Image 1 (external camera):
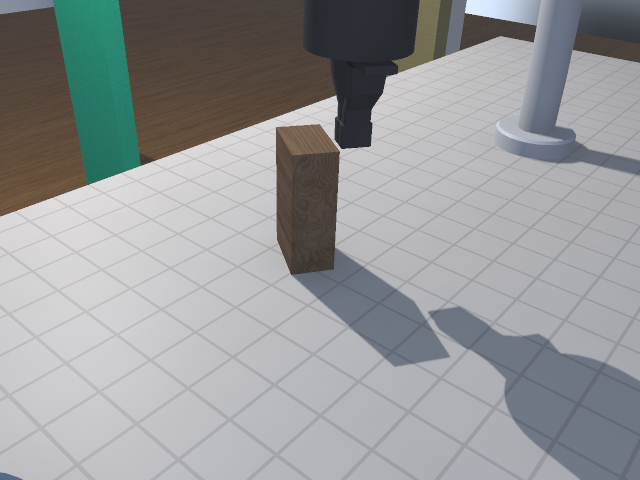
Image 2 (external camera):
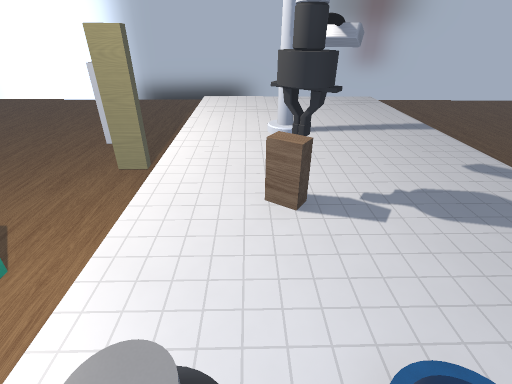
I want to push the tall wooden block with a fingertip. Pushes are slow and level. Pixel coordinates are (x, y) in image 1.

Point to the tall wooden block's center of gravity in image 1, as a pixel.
[305, 199]
